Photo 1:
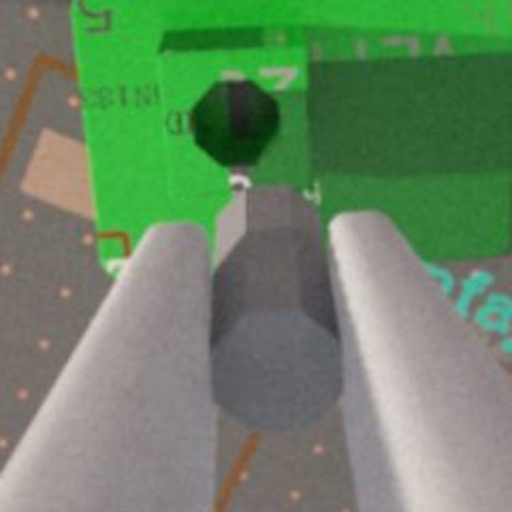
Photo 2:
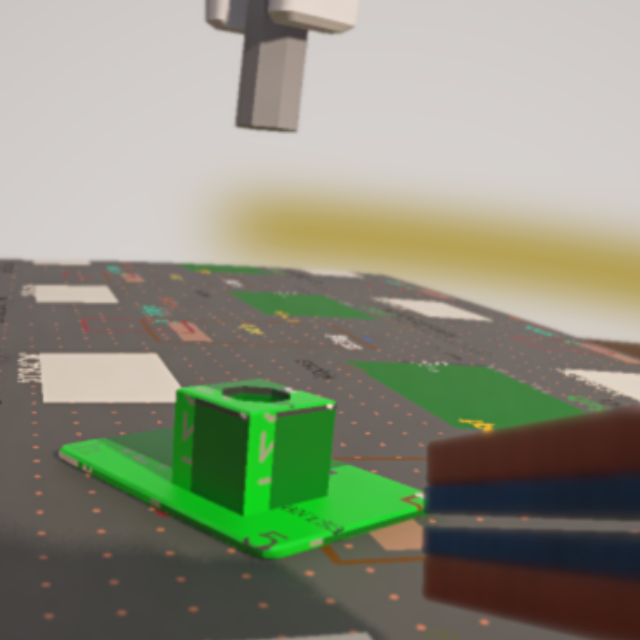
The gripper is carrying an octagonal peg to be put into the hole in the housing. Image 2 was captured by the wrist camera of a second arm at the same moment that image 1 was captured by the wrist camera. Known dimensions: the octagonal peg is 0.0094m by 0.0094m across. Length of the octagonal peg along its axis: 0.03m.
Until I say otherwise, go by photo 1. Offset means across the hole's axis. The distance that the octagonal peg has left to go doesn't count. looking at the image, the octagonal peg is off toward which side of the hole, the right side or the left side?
the right side
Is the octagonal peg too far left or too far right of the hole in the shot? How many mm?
Right, 3.2 mm
